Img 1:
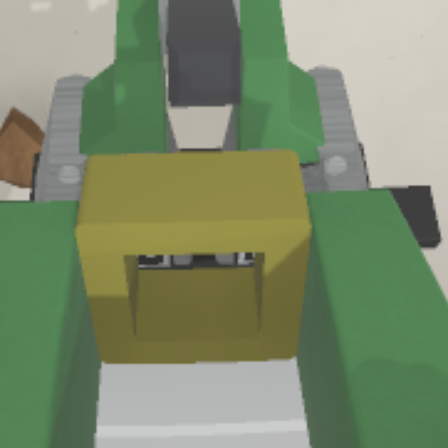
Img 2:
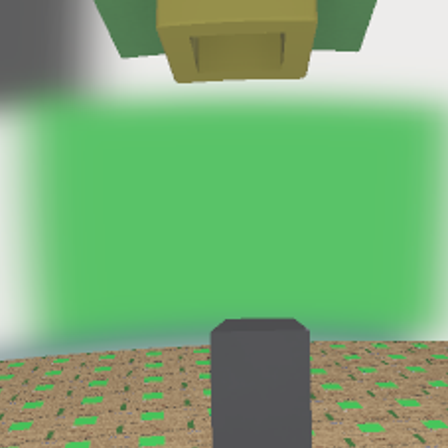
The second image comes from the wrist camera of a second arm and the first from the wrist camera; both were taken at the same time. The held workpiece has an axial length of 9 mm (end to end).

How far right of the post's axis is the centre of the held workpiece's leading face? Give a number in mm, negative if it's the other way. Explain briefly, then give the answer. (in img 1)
Leading end at (194, 227), post at (205, 77)
Gap along the axis ≈ 36.7 mm
Pushed straight on, it lands at (189, 76)
Its miss has a component of 15.9 px left
Scale that way ≈ 7.19 px/mm
Offset = 15.9 / 7.19 = 2.2 mm
Answer: -2.2
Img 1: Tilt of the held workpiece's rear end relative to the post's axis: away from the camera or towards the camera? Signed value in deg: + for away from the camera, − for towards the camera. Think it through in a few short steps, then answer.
Leading end at (194, 227)
10 mm back along its center line: (195, 308)
If it were straight, that would be at (197, 295)
The difference has a component of 13.7 px away from the camera
At about 8.89 px/mm, that's 13.7 / 8.89 = 1.5 mm
Its rear end leans asin(1.5 / 10) = 9° that way, so its leading end points towards the camera
Answer: 9
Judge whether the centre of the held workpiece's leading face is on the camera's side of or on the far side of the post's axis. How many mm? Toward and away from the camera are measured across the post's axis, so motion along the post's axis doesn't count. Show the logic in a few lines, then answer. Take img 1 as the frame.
Img 1: leading end at (194, 227), post at (205, 77)
Img 2: leading end at (238, 53), post at (259, 323)
Let g be the gap along the axis, d the offset away from img 1's camera, and s the offset to the right in img 1
s ≈ -2.2 mm
In img 1 it looks 14.1 mm out along the axis: 0.39 g + 0.92 d + 0.02 s = 14.1
In img 2 it looks 36.2 mm out along the axis: 0.99 g + 0.16 d = 36.2
Solving: g = 36.6 mm, d = -0.1 mm
Answer: Camera's side, 0.1 mm
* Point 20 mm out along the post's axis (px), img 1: (210, 146)
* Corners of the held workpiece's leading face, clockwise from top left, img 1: (85, 152), (298, 147), (286, 289), (107, 294)
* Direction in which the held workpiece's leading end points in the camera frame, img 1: [-0.03, -0.60, 0.80]
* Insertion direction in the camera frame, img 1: [-0.04, -0.47, 0.88]
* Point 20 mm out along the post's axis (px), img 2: (257, 162)
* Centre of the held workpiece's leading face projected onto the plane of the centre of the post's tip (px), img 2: (240, 324)
